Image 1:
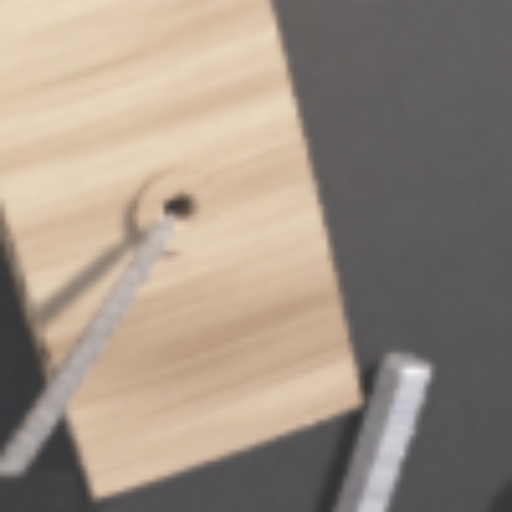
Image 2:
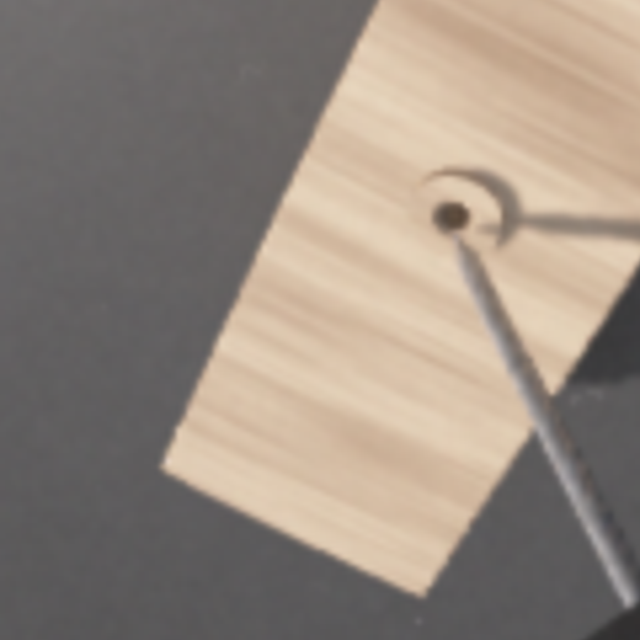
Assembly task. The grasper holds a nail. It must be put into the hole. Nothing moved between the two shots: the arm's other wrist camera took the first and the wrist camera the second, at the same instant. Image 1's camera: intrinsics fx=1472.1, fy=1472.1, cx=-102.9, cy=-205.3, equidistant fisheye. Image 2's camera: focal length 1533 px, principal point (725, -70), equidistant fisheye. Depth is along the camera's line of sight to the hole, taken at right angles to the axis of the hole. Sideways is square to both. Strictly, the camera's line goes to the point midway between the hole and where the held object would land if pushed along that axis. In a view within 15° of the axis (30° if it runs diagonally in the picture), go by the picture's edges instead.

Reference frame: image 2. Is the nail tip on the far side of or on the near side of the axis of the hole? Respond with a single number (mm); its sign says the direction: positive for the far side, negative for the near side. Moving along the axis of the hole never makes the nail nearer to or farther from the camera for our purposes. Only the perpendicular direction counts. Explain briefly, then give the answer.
Image 2: leading end at (455, 235), hole at (454, 218)
Image 1: leading end at (172, 213), hole at (178, 212)
Let g be the gap along the axis, d the offset away from image 2's camera, and s the offset to the right in image 2
s ≈ 0.6 mm
In image 2 it looks 1.3 mm out along the axis: 0.55 g + 0.83 d = 1.3
In image 1 it looks -0.2 mm out along the axis: 0.45 g - 0.88 d - 0.14 s = -0.2
Solving: g = 1.2 mm, d = 0.8 mm
Answer: 0.8
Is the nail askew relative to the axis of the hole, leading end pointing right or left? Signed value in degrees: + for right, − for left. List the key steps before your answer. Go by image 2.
Leading end at (455, 235)
30 mm back along its center line: (592, 508)
If it were straight, that would be at (370, 459)
The difference has a component of 231.1 px right
At about 14.17 px/mm, that's 231.1 / 14.17 = 16.3 mm
Its rear end leans asin(16.3 / 30) = 33° that way, so its leading end points left
Answer: -33
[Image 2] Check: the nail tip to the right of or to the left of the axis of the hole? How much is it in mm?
0.6 mm right
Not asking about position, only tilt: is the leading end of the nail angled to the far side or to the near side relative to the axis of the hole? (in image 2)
near side
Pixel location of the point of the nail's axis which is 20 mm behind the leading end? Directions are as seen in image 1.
(97, 332)
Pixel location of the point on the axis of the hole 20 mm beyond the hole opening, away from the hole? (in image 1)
(235, 301)
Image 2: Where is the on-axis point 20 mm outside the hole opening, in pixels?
(400, 355)
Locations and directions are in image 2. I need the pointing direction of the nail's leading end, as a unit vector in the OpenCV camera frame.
[-0.44, -0.53, 0.72]
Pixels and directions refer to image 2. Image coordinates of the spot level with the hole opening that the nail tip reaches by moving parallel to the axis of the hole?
(458, 228)
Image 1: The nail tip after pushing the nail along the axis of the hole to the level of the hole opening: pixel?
(169, 208)
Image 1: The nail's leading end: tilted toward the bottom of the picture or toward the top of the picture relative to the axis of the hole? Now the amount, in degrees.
10° up
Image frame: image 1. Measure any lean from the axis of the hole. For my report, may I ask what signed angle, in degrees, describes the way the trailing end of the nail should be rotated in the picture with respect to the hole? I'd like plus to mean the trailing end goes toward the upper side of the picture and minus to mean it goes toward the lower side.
+10°
